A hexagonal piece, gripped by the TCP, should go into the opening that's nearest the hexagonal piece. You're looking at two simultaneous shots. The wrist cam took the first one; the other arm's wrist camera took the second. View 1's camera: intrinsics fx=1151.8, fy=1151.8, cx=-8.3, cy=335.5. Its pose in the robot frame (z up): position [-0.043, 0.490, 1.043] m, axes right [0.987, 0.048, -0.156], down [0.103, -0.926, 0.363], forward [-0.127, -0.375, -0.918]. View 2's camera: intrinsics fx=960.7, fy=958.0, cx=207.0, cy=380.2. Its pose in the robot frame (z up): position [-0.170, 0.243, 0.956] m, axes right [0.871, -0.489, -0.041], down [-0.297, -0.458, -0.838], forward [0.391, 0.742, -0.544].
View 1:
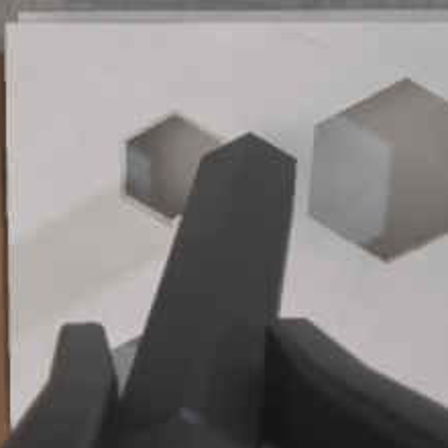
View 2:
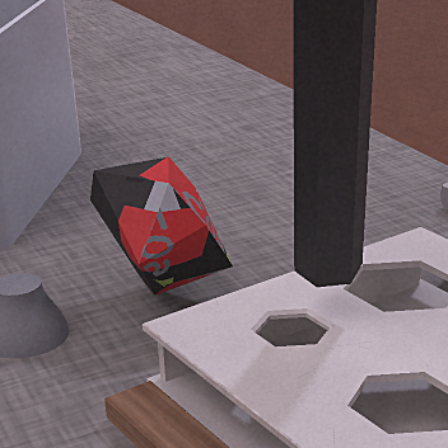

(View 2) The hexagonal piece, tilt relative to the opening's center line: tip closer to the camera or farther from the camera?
Farther
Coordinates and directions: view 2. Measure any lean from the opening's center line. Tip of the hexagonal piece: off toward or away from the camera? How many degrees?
Away, 11°
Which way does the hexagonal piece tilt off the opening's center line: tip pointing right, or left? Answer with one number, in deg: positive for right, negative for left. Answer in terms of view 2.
0
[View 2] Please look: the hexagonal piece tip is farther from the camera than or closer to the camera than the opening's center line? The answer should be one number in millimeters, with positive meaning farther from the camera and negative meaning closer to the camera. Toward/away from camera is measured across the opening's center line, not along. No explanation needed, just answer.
9.5
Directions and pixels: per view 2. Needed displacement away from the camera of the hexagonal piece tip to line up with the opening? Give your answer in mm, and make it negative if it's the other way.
-9.5
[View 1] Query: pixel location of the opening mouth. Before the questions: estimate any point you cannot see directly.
x=173, y=169
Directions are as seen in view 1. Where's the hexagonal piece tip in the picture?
x=248, y=181
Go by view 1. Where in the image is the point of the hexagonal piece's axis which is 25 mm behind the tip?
x=235, y=238
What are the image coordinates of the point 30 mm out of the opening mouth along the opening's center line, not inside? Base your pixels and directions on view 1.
x=170, y=210
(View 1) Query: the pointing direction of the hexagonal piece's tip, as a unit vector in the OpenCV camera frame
[0.27, -0.48, 0.83]
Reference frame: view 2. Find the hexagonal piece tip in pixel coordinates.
x=328, y=269
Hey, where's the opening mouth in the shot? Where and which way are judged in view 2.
x=292, y=326
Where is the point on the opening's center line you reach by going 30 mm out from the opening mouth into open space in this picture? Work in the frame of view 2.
x=292, y=227
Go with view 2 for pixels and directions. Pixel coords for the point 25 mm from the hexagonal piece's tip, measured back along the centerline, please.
x=330, y=192
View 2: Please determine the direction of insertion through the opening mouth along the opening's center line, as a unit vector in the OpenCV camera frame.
[0.04, 0.84, 0.54]
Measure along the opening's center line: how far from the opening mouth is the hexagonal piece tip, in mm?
13.3 mm
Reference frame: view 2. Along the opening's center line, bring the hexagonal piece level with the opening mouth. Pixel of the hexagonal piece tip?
x=327, y=310
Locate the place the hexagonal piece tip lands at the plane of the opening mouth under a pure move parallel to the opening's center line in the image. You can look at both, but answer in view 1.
x=244, y=164
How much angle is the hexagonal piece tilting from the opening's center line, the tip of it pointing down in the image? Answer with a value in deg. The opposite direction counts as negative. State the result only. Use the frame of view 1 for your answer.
-8
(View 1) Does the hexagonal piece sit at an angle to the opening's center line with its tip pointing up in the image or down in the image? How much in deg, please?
8 degrees up
